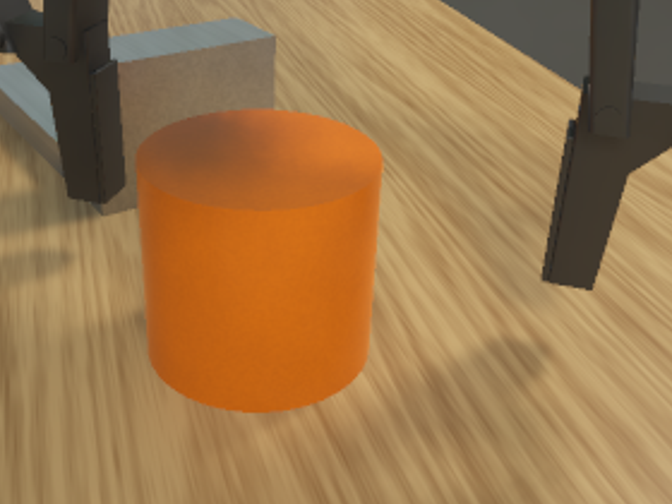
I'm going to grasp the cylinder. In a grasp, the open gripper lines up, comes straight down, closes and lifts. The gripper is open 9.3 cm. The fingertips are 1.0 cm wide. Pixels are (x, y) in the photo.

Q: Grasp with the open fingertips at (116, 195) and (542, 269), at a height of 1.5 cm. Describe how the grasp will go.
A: It slips out as the fingers close.
